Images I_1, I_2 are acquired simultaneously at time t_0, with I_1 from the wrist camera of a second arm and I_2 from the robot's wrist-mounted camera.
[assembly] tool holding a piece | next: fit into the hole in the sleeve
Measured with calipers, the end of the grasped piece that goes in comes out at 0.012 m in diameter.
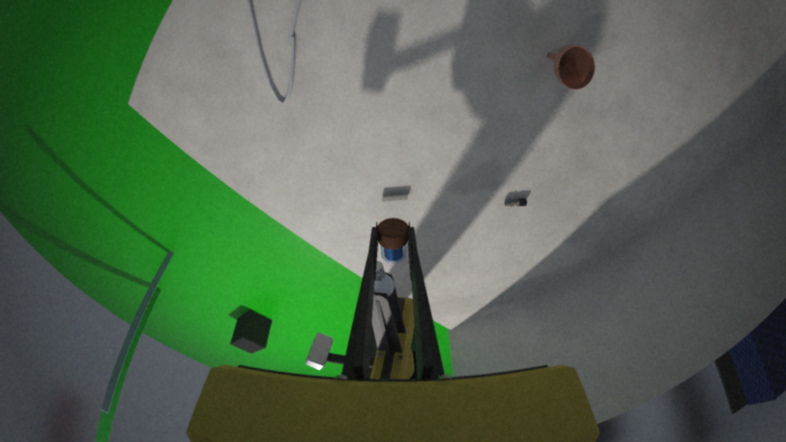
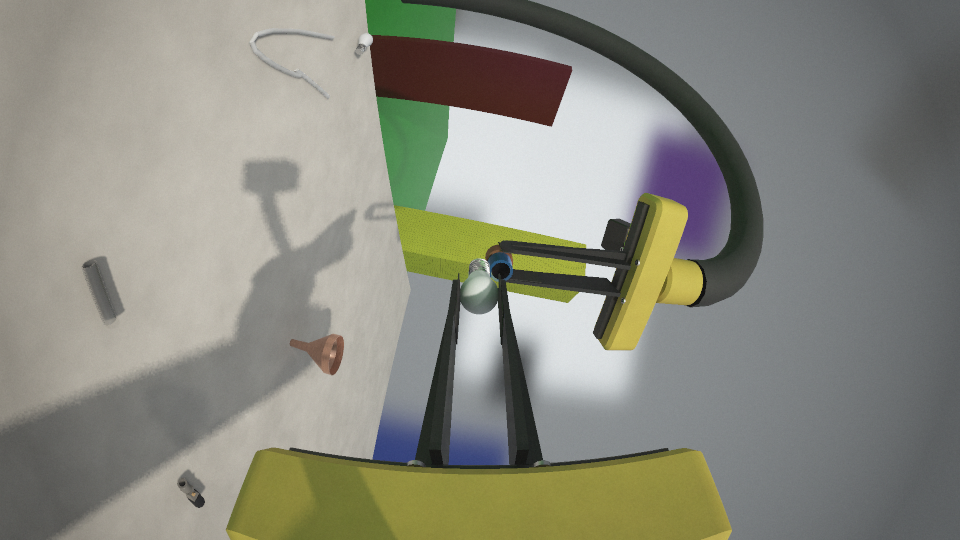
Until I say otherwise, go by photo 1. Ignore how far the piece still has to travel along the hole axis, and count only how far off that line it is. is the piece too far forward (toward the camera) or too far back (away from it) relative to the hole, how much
too far back, 19 mm
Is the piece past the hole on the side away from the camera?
Yes
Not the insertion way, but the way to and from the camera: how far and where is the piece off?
19 mm too far from the camera
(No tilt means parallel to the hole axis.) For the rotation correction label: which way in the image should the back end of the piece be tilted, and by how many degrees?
Left, 10°
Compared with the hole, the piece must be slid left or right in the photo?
Right
